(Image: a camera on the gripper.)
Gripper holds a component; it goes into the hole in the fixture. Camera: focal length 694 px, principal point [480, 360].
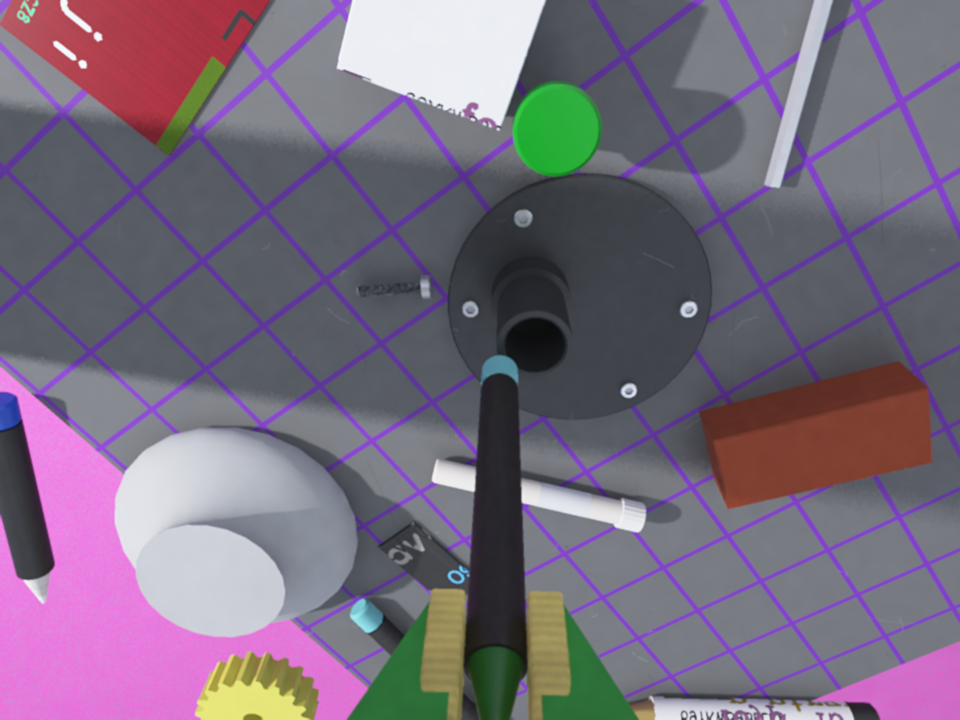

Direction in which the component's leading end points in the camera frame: [0.03, -0.45, 0.89]
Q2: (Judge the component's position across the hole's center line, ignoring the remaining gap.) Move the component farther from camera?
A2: No
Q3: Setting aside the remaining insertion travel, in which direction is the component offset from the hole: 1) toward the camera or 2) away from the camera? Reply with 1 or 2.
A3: 2
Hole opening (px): [534, 346]
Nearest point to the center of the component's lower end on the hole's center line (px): [535, 348]
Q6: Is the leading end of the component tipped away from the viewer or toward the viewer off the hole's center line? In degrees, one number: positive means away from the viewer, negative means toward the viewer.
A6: 0.0
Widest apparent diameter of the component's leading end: 28 px
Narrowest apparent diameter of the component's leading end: 25 px
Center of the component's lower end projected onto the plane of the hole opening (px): [499, 367]
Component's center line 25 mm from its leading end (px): [499, 417]
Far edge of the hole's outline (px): [535, 373]
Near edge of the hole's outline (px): [534, 318]
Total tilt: 0.0°
